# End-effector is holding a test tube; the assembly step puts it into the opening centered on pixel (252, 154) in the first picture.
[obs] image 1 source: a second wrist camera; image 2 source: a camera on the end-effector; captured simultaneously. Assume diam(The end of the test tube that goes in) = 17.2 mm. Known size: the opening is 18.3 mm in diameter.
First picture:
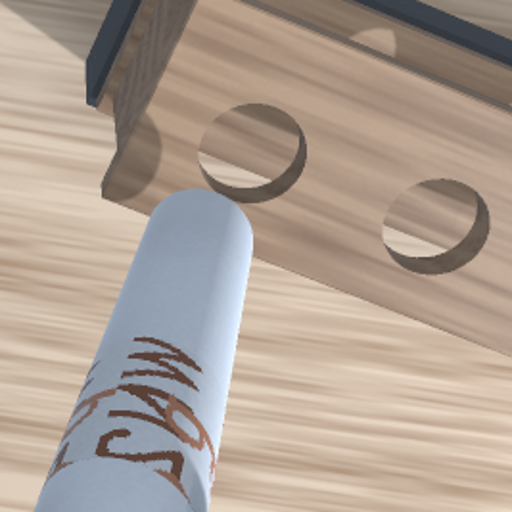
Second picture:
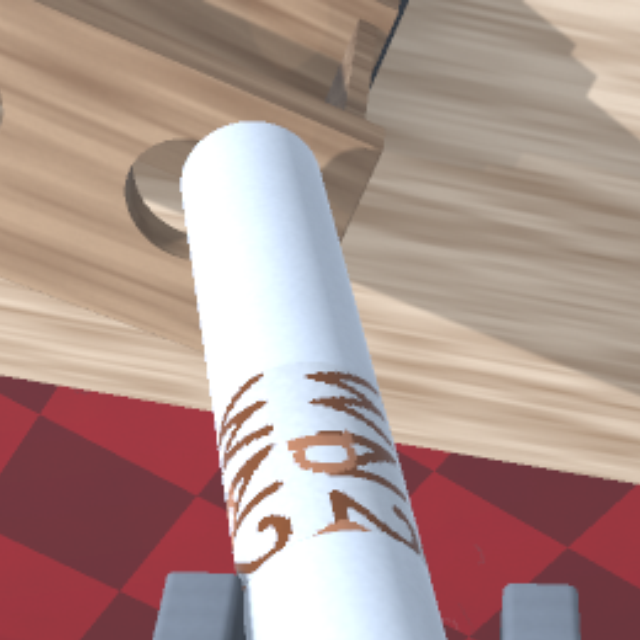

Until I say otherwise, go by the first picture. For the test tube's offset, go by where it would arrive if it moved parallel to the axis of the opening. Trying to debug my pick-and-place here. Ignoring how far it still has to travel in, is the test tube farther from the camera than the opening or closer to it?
Farther
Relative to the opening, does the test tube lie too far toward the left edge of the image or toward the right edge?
It lies too far toward the left edge.
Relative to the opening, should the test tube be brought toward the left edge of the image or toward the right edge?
It should be brought toward the right edge.
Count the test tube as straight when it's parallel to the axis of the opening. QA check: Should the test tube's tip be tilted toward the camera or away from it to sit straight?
The tip should be tilted 6° toward the camera.
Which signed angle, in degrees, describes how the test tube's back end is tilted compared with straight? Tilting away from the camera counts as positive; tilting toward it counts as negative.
-6°
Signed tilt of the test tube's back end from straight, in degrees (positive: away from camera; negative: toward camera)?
-6°
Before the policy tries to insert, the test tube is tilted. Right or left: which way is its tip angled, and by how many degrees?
Right, 12 degrees
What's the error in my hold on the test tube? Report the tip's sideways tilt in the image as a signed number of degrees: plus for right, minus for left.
12°
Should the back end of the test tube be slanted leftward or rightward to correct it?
It should be slanted rightward.
